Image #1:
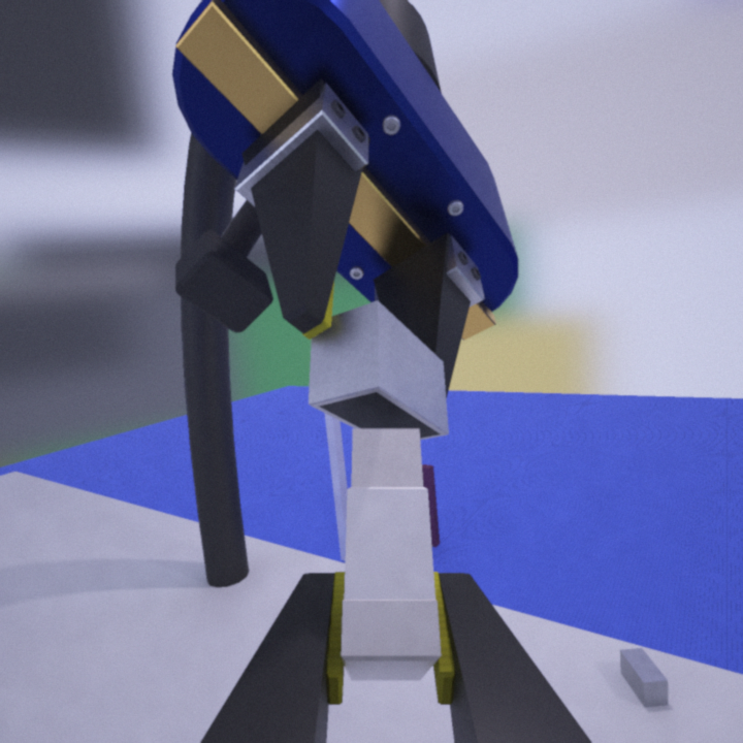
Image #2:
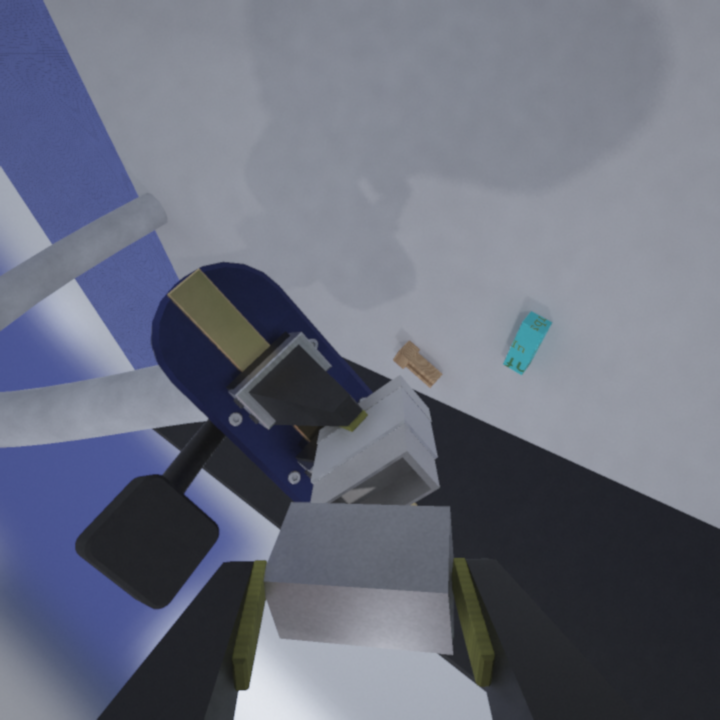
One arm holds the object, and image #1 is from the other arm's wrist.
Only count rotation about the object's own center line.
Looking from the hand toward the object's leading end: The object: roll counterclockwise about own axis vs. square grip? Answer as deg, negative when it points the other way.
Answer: 9.0

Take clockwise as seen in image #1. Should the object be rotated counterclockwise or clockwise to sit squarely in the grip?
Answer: Counterclockwise

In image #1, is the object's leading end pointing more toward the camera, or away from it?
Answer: Toward
